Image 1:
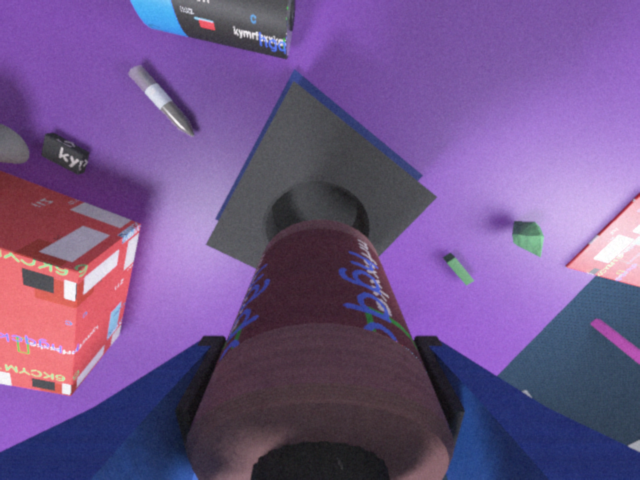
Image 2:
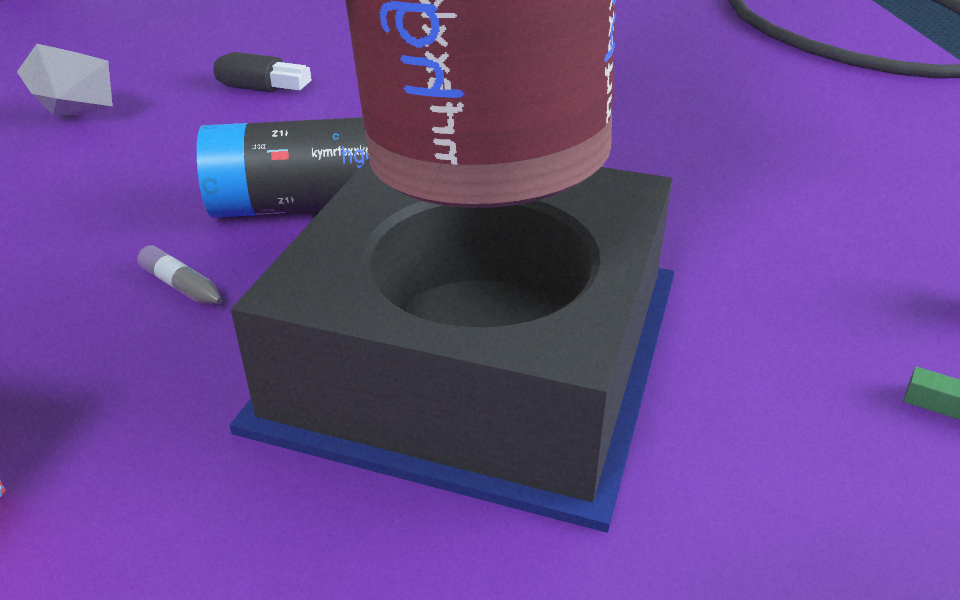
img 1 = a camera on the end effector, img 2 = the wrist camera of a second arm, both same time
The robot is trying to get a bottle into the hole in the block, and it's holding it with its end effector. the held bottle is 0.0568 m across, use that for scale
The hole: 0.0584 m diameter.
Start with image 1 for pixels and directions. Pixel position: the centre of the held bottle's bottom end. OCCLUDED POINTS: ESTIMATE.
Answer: (320, 272)
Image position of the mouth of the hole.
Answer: (316, 233)
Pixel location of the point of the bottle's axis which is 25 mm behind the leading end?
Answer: (320, 310)
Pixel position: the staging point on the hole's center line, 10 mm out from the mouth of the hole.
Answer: (316, 242)
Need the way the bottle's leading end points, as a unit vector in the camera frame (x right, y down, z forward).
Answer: [0.00, -0.46, 0.89]
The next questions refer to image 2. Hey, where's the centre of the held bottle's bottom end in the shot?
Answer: (489, 154)
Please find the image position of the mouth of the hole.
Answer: (480, 252)
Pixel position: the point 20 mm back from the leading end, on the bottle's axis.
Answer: (485, 72)
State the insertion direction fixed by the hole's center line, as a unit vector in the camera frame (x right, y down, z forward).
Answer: [0.00, 0.79, 0.61]
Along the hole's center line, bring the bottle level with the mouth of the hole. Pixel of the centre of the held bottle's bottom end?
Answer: (489, 260)
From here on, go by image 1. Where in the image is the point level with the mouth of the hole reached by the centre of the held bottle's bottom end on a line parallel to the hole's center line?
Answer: (317, 239)
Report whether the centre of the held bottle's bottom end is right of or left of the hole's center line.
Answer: right
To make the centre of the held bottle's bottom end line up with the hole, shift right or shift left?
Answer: left
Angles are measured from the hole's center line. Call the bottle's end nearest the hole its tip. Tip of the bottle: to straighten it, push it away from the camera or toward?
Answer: Toward
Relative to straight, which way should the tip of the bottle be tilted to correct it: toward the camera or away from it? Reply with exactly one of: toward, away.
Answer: toward
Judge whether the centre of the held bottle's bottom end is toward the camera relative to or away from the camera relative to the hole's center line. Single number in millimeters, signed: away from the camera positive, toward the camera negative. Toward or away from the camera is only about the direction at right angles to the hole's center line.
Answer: 4.1
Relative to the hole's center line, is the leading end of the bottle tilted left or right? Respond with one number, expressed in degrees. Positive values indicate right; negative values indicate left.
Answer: 2
